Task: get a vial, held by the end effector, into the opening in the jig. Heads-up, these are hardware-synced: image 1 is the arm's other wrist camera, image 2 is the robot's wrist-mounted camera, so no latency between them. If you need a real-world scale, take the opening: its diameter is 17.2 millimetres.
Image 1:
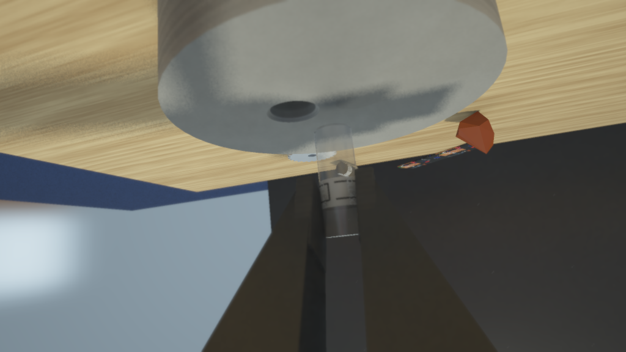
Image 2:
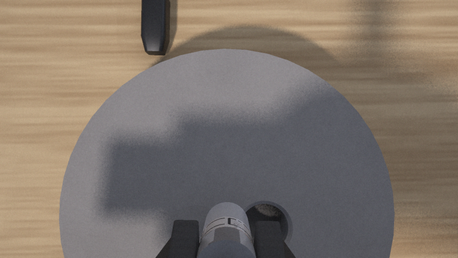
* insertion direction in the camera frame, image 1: [-0.10, -0.97, 0.20]
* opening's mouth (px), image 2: [264, 229]
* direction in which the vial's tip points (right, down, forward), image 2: [0.00, 0.00, 1.00]
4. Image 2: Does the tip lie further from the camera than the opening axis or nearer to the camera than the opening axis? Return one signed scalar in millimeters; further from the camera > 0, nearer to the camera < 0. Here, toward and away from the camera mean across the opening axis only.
-6.7
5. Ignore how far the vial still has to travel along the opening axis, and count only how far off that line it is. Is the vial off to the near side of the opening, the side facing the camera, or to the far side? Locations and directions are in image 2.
near
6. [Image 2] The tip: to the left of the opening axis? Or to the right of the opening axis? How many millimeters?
left, 12.2 mm
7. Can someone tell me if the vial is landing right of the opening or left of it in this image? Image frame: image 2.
It's landing left of it.
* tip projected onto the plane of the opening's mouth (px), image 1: [329, 109]
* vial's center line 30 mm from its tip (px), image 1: [341, 208]
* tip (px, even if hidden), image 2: [226, 222]
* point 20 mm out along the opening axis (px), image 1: [298, 163]
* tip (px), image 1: [332, 129]
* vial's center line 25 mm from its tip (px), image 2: [226, 249]
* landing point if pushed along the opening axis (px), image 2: [226, 216]
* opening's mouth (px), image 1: [293, 112]
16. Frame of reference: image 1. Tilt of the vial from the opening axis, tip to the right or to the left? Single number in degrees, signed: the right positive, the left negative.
0
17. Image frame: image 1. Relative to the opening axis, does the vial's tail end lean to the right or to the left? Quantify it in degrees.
0 deg
